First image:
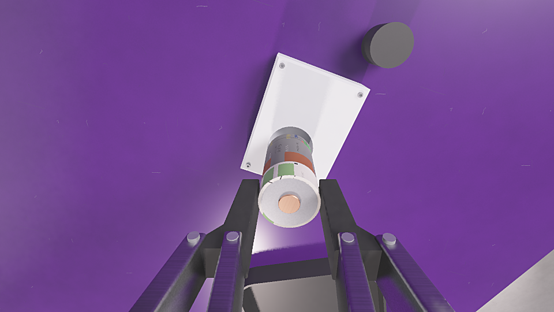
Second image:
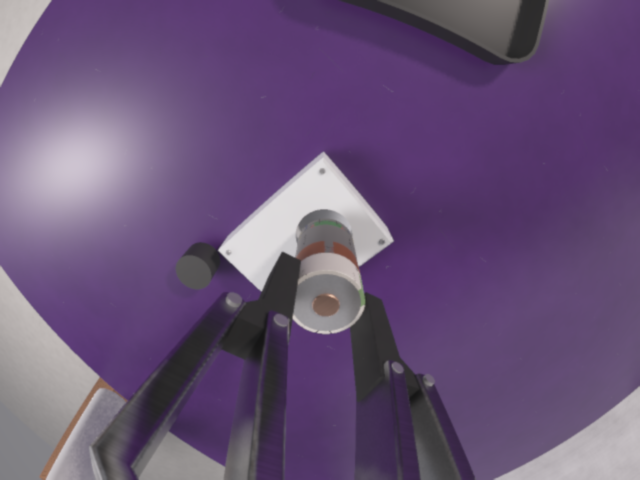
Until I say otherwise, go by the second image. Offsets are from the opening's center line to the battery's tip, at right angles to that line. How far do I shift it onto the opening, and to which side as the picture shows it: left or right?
1.1 mm to the left
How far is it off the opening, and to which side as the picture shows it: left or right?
1.1 mm to the right
